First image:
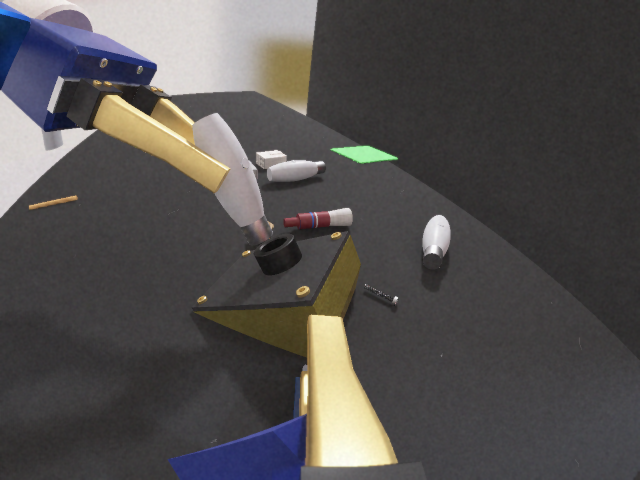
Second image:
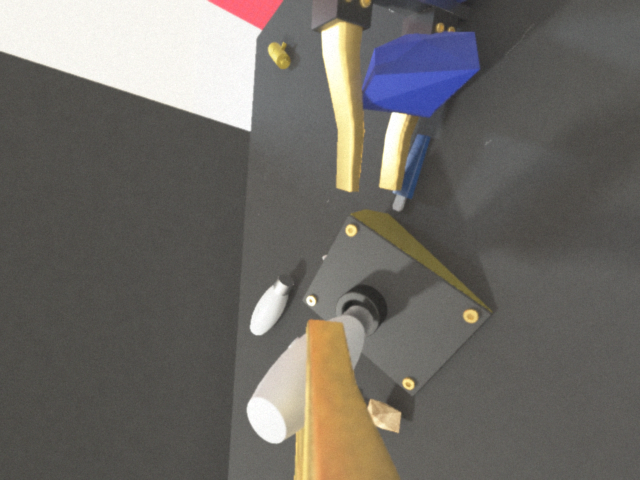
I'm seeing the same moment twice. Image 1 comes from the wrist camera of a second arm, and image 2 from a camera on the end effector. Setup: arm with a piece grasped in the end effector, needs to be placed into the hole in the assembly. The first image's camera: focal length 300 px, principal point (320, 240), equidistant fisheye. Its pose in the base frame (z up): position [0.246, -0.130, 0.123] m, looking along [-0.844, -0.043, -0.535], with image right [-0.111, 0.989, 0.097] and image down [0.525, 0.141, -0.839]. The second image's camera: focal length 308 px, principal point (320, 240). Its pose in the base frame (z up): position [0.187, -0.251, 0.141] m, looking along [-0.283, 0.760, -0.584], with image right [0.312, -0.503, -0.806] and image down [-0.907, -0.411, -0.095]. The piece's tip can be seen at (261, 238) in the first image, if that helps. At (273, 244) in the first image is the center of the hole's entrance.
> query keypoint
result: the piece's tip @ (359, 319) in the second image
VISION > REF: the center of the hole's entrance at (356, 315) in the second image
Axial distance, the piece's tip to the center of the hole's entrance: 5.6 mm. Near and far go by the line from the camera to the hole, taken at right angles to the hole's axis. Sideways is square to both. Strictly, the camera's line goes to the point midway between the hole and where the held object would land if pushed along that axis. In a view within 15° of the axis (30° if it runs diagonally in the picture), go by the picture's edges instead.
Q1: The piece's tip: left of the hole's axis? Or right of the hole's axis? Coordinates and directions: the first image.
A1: Left
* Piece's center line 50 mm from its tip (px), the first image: (219, 151)
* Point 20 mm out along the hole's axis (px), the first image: (257, 210)
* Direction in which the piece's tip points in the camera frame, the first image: [0.37, 0.85, 0.36]
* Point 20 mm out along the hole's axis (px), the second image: (337, 333)
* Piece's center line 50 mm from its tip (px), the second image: (300, 383)
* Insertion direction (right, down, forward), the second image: [0.51, -0.20, 0.84]
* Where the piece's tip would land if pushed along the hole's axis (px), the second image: (364, 314)
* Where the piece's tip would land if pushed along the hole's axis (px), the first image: (265, 248)

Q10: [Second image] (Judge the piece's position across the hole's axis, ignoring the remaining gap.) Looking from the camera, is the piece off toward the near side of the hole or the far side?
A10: Near side

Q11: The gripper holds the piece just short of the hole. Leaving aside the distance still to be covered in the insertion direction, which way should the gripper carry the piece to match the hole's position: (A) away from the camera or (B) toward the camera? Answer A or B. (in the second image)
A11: A
